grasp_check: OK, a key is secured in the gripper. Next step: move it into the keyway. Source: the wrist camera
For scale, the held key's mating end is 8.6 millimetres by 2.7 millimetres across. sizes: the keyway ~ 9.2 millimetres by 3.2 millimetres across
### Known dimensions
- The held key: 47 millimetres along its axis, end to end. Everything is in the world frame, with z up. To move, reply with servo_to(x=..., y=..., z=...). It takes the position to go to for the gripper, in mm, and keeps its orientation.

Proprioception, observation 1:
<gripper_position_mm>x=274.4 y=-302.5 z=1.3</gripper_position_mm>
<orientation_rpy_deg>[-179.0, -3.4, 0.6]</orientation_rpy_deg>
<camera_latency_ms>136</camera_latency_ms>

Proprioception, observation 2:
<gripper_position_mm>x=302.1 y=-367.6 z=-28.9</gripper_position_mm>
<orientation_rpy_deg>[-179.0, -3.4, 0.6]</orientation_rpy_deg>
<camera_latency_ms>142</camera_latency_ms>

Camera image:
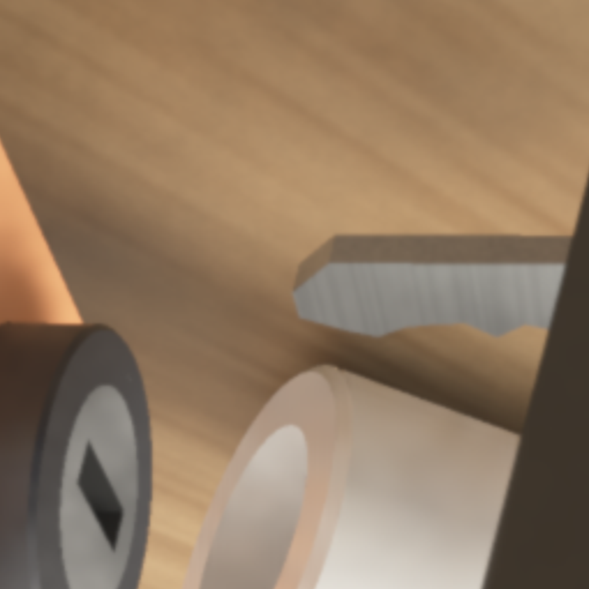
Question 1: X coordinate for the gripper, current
302.1
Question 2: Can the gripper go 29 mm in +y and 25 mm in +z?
servo_to(x=302.1, y=-338.6, z=-3.9)
